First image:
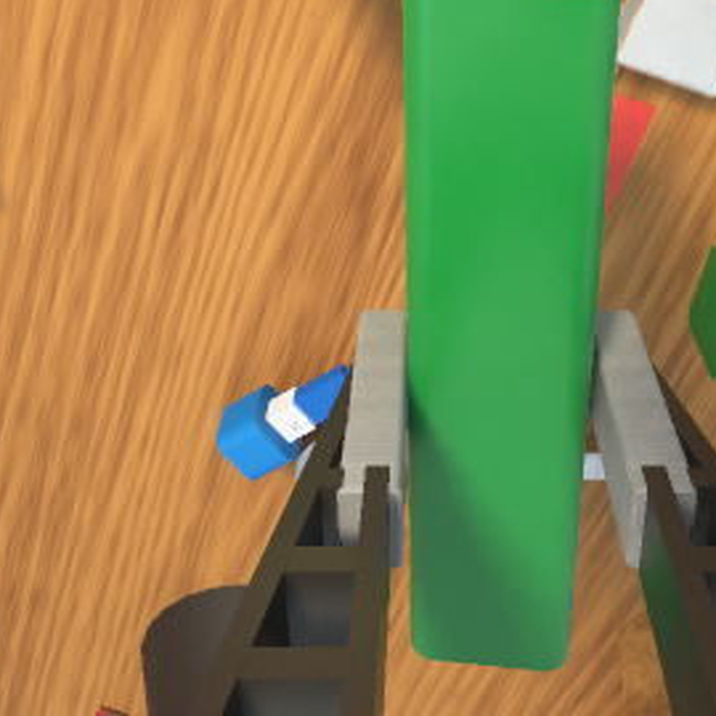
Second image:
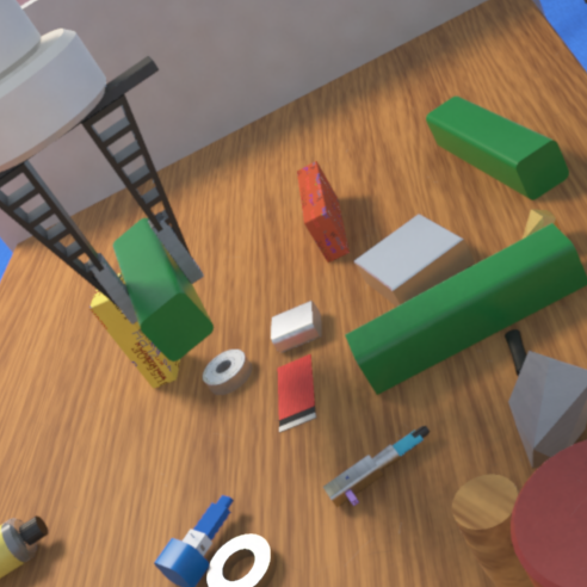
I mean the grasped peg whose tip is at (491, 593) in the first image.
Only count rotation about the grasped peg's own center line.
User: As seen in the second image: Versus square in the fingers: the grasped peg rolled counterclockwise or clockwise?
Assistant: Counterclockwise

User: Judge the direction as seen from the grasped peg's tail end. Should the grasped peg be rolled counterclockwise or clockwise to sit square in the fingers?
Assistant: Counterclockwise

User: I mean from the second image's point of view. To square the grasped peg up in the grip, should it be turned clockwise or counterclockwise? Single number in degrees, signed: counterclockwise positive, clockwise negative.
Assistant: -6
